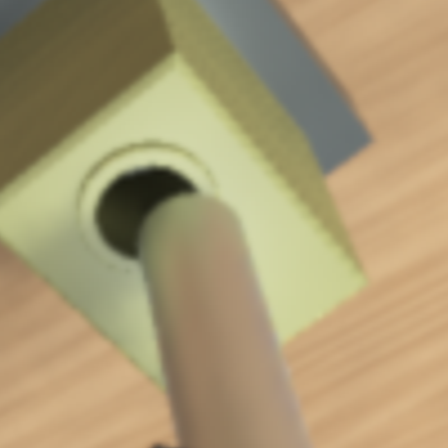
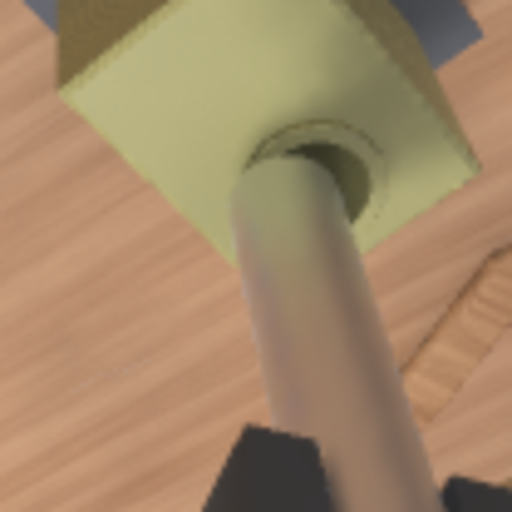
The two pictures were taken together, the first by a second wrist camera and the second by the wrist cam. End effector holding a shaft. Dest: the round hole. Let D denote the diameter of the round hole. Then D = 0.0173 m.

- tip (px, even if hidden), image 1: [190, 237]
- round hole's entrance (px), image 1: [149, 214]
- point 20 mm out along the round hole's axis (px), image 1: [165, 284]
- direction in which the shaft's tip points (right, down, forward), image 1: [-0.15, -0.67, 0.73]
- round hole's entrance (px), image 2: [315, 191]
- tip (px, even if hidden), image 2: [282, 200]
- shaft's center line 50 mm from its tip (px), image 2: [341, 415]
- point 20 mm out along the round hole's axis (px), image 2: [337, 264]
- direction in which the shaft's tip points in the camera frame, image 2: [-0.16, -0.67, 0.73]
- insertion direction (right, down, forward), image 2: [-0.16, -0.67, 0.73]
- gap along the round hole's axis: 4.8 mm
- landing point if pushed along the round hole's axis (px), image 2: [278, 184]
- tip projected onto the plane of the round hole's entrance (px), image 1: [186, 221]

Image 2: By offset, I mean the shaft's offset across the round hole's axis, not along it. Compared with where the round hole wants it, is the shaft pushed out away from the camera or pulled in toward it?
Pulled in

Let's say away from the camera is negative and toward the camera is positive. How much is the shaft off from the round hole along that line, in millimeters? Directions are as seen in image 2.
+3.1 mm

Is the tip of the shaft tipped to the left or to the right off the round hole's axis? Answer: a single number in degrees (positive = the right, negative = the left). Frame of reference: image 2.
0

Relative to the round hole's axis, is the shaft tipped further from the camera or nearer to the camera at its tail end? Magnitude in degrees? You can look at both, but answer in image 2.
0°

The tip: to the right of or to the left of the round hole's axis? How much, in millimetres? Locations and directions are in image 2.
left, 5.2 mm

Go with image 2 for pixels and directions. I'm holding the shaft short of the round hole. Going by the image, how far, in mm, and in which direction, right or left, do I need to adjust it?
5.2 mm, right
